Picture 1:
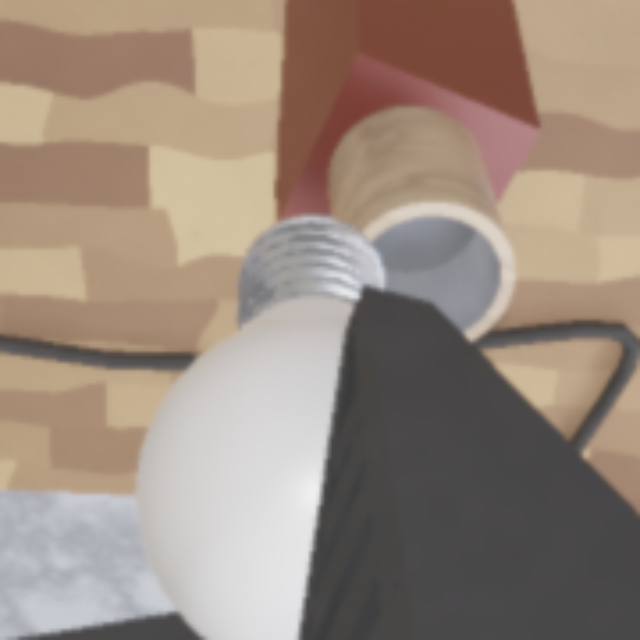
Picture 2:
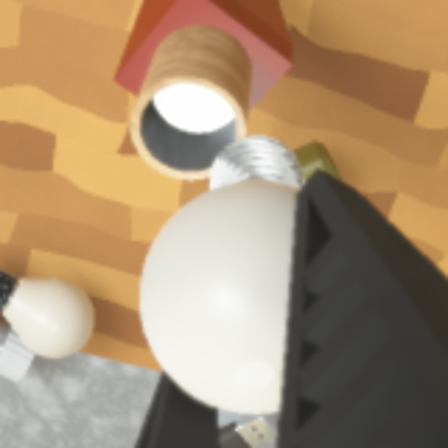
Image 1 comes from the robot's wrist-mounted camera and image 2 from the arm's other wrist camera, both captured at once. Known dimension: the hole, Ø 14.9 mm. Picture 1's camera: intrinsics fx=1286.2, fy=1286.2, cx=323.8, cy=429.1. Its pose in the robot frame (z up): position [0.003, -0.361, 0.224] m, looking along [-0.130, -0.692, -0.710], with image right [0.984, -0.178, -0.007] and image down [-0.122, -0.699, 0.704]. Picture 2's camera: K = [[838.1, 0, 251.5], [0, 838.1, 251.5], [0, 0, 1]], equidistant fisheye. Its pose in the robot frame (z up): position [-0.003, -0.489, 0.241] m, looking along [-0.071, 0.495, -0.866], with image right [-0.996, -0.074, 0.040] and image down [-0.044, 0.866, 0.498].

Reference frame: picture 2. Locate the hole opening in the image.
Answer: (187, 130)
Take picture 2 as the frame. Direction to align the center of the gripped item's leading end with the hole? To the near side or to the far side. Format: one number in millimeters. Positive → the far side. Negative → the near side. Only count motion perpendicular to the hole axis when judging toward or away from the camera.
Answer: -4.3
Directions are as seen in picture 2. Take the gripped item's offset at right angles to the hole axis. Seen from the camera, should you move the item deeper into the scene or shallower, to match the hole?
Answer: Shallower
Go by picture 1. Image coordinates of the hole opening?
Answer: (427, 281)
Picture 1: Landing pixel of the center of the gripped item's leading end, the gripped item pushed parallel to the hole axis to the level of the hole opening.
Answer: (309, 257)
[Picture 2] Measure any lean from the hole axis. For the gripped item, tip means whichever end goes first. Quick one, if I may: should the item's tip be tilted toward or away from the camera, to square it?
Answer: Toward
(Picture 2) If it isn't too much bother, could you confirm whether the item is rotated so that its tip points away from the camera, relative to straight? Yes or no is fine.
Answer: Yes
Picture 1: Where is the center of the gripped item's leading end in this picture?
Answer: (310, 273)
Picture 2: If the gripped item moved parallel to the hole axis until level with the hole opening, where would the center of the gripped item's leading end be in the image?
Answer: (257, 165)
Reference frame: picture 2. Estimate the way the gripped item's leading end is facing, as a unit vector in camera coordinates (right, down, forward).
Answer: [0.01, -0.55, 0.83]
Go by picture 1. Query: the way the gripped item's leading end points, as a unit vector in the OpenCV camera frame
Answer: [-0.02, -0.65, 0.76]
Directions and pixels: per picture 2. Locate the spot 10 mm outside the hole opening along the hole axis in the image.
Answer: (180, 162)
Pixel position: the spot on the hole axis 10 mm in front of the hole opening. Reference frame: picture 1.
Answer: (439, 337)
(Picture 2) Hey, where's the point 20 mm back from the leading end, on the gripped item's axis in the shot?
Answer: (256, 247)
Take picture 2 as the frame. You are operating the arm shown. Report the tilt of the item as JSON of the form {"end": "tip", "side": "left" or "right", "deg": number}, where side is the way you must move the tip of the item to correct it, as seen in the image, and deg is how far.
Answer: {"end": "tip", "side": "right", "deg": 2}
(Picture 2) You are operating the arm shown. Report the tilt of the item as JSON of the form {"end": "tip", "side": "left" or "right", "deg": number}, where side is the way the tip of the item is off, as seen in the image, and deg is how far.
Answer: {"end": "tip", "side": "left", "deg": 2}
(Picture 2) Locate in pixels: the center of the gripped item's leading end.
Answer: (257, 175)
